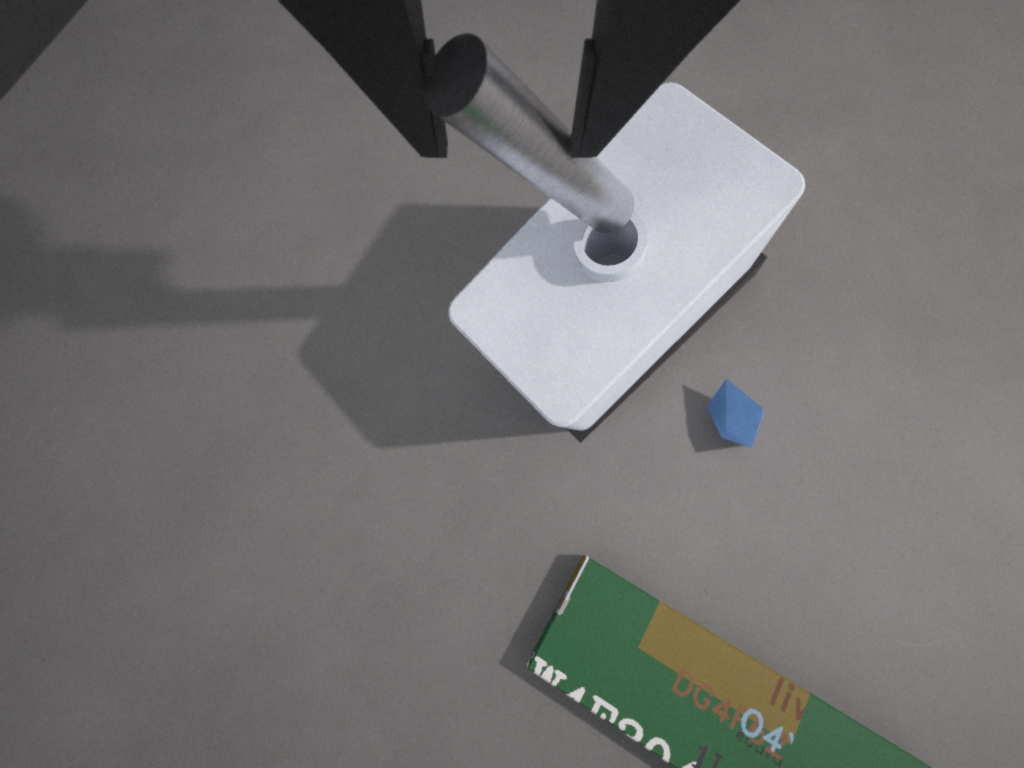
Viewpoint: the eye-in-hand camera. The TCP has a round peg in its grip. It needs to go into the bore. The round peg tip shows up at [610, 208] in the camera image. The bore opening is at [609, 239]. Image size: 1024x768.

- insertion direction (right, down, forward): [0.22, 0.12, 0.97]
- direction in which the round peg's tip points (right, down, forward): [0.56, 0.06, 0.83]
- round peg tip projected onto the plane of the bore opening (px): [610, 214]
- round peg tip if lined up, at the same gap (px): [609, 234]
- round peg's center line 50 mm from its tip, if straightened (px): [601, 90]
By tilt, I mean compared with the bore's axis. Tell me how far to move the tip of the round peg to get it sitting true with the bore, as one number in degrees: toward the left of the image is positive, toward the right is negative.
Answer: 21°
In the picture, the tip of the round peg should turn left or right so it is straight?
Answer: left
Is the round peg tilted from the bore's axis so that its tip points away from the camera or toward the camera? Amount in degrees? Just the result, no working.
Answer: away, 1°
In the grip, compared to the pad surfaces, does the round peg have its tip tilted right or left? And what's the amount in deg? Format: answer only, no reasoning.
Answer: right, 34°
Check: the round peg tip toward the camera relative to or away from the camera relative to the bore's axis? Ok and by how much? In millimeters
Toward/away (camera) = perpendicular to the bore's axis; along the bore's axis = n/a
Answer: away, 7 mm
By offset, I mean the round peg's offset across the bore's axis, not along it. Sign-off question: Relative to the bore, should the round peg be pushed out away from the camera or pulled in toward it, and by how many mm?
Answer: In toward the camera, 7 mm
